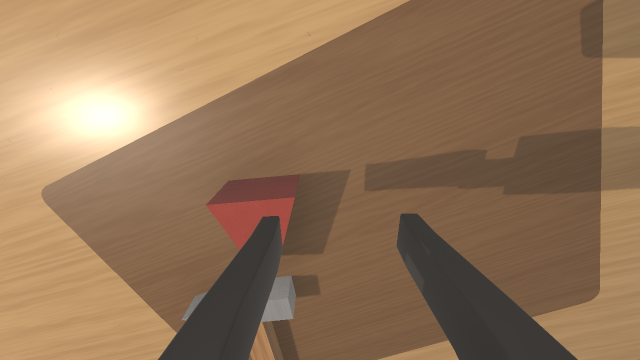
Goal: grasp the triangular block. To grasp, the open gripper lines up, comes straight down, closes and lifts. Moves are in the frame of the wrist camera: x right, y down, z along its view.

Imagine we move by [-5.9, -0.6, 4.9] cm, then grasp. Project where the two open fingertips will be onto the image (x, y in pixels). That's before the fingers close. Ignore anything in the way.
[216, 211] and [302, 209]

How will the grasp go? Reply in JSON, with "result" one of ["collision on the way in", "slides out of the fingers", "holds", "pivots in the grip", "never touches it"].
{"result": "holds"}

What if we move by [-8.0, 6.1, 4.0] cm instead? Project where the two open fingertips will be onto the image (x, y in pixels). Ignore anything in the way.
[184, 302] and [274, 301]

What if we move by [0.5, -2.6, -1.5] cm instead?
[286, 190] and [417, 188]

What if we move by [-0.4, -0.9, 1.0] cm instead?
[276, 215] and [385, 213]

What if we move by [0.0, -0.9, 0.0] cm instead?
[281, 217] and [398, 215]

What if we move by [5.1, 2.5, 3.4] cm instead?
[359, 257] and [453, 255]

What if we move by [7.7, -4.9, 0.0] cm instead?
[414, 148] and [531, 145]

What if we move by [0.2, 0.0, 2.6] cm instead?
[290, 224] and [389, 223]

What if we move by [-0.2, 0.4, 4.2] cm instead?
[288, 226] and [377, 224]
